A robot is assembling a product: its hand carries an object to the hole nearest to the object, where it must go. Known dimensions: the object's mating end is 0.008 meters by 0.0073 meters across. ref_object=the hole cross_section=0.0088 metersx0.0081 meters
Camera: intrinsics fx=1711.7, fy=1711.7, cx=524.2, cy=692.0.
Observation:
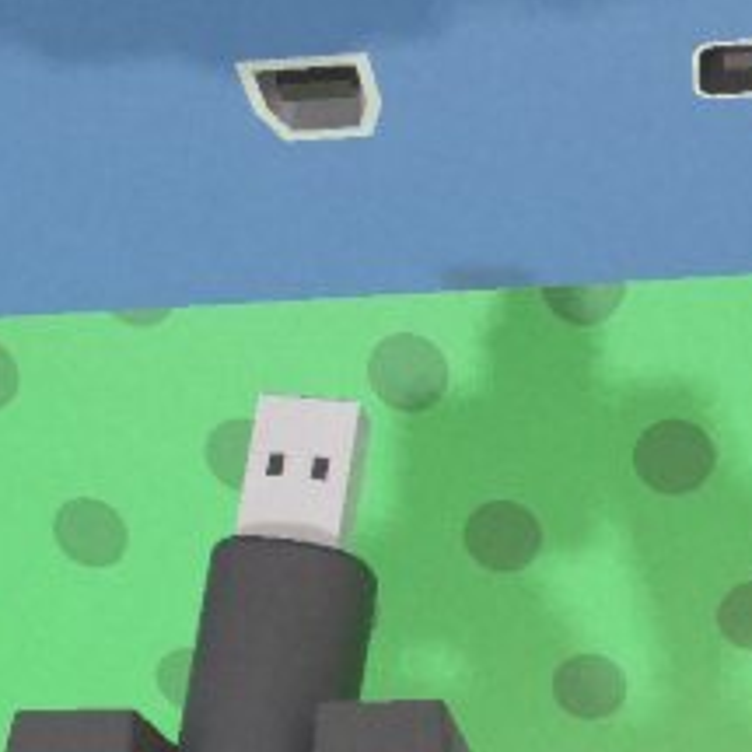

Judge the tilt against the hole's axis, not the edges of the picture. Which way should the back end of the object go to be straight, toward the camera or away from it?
Toward the camera, by 11°.

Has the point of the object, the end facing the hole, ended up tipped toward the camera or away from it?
Toward the camera

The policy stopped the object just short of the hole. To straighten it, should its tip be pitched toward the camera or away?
Its tip should be pitched away from the camera.

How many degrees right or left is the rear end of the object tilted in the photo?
6° left.

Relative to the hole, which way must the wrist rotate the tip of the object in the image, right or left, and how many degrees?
Left, 6 degrees

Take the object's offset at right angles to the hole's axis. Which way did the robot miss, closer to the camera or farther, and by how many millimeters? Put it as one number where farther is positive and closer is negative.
-1 mm

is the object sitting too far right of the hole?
yes
